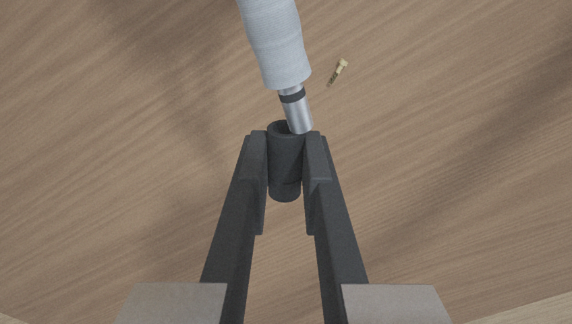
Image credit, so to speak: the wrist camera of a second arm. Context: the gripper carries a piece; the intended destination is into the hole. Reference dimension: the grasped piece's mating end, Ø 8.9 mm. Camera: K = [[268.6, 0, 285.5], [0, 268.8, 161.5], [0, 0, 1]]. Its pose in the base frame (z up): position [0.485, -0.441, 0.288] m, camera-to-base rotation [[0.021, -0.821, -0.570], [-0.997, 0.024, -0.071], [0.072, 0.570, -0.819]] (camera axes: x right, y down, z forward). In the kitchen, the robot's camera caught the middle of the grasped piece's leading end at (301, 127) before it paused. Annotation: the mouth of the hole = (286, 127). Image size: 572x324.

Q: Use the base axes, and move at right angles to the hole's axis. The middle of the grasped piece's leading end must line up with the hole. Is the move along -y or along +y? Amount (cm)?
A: 0.55 cm +y
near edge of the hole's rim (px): (285, 134)
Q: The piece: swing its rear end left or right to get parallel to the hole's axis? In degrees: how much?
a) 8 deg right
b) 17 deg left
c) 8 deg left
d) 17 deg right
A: d
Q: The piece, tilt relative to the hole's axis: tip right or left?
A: right
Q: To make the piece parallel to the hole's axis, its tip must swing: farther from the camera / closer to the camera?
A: closer
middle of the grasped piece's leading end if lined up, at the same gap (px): (286, 124)
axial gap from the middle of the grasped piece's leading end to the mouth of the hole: 0.14 cm
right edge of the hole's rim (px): (299, 128)
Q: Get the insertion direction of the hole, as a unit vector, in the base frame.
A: [-1.00, 0.00, -0.01]
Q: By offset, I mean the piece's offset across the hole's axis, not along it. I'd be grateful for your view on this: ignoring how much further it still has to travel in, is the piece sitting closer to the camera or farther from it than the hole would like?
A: closer
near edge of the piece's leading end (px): (302, 133)
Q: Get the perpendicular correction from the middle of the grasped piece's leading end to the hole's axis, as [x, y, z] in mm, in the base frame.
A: [0.0, 5.5, -2.6]
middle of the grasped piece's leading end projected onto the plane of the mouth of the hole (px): (301, 130)
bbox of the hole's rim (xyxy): [272, 121, 299, 134]
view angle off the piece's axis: 57 deg
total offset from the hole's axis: 0.61 cm
